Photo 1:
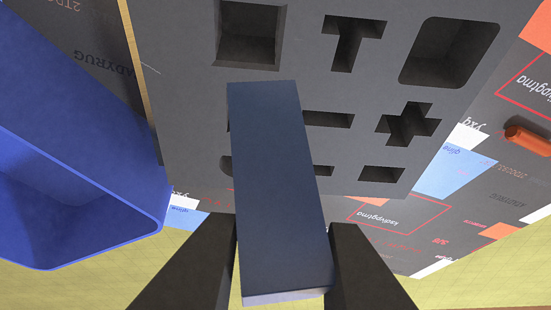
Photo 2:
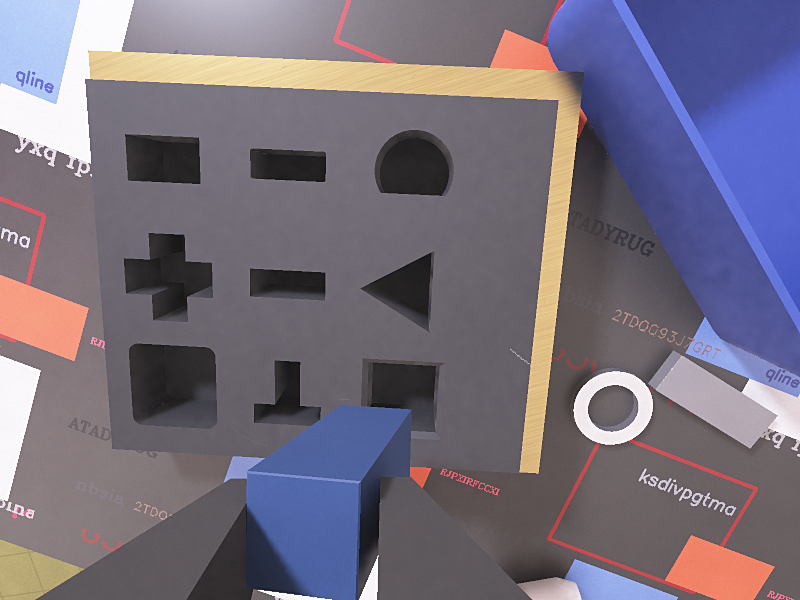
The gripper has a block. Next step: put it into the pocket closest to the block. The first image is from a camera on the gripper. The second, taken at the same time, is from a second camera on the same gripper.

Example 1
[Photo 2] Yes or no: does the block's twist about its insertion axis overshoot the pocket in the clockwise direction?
No

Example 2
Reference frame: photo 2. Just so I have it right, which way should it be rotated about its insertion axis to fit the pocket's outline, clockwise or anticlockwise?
Clockwise

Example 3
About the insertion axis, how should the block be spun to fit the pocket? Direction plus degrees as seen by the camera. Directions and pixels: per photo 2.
CW 2.3°

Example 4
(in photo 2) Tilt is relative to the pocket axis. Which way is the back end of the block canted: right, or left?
It's canted left.

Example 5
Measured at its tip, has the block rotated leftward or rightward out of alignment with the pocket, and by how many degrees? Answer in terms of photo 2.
Rightward, 9.3°

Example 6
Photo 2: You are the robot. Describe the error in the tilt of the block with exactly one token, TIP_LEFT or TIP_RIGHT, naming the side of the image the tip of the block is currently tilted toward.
TIP_RIGHT

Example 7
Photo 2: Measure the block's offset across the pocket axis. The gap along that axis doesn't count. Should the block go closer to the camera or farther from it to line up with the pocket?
Farther

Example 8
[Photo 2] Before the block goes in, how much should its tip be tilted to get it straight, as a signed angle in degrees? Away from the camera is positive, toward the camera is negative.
-11.0°

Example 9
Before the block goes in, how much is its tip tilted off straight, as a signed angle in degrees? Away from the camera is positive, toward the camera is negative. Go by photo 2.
+11.0°

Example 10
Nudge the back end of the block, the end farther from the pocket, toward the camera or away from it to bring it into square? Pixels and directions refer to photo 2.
Away from it

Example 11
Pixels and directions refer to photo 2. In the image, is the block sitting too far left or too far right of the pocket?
Left
